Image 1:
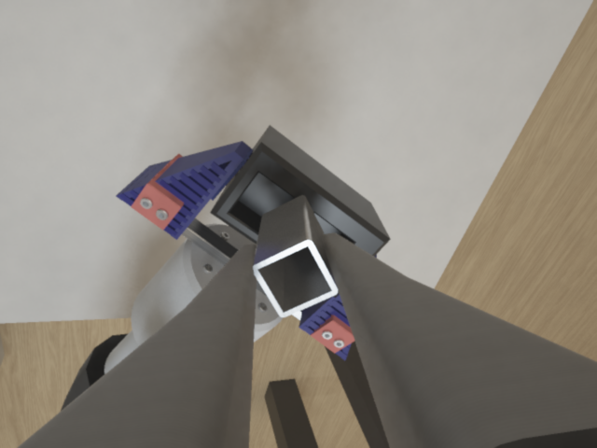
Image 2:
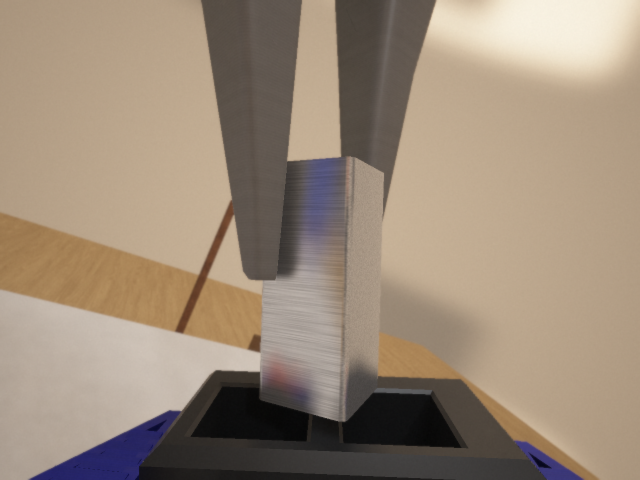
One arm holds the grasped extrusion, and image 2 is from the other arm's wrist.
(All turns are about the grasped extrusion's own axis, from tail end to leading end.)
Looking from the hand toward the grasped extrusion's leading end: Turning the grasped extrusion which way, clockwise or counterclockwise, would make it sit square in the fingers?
Clockwise
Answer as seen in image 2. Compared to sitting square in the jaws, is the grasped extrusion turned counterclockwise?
Yes
